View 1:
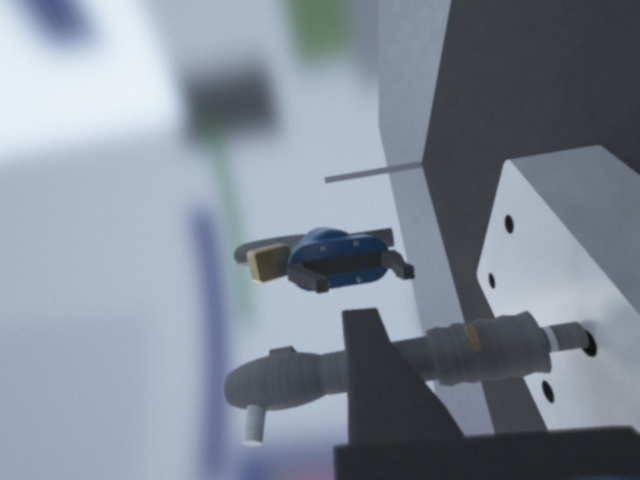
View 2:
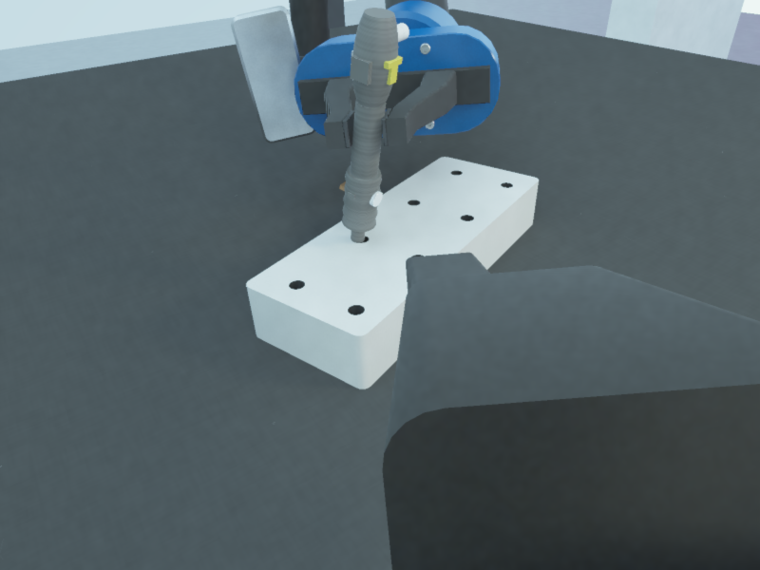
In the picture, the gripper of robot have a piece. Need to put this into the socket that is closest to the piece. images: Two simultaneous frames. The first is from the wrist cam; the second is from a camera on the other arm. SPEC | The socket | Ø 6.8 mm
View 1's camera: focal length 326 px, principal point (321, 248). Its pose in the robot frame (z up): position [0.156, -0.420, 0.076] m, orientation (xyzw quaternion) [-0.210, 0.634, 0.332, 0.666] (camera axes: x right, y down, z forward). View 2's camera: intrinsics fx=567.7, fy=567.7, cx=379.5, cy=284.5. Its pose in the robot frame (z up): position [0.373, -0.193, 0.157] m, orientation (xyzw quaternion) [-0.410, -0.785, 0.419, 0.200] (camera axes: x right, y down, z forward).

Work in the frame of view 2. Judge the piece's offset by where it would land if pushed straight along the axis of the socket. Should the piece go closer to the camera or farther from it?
Farther
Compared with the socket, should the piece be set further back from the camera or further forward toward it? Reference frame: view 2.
Further back
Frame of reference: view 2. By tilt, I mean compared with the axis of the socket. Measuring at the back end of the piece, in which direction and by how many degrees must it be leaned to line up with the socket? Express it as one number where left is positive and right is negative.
+7°
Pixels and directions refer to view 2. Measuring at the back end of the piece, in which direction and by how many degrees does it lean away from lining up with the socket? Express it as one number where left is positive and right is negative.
-7°
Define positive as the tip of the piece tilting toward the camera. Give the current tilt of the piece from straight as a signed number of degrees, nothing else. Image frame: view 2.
-8
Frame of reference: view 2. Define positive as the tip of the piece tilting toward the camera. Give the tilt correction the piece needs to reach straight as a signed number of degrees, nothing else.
8
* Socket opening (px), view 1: (587, 342)
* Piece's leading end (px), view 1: (581, 334)
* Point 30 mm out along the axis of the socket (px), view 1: (460, 355)
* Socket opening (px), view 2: (361, 239)
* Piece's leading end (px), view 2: (357, 238)
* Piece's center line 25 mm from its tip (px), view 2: (361, 193)
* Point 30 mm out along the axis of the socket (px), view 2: (358, 179)
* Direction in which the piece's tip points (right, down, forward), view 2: [-0.10, 0.73, 0.67]
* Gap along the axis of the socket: 1 mm
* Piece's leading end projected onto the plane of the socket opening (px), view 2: (357, 240)
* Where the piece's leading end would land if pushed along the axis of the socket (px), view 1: (584, 333)
